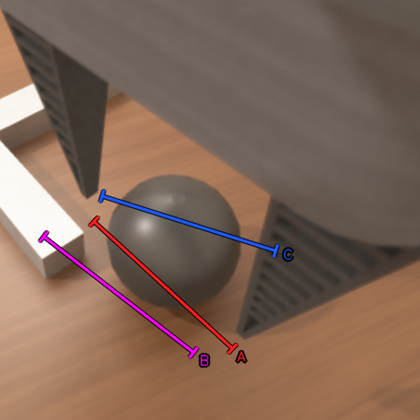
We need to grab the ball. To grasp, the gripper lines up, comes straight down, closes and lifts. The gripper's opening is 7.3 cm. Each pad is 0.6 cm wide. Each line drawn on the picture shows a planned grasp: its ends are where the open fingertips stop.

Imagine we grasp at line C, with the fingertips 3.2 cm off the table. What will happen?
It's held firmly, and lifts cleanly.
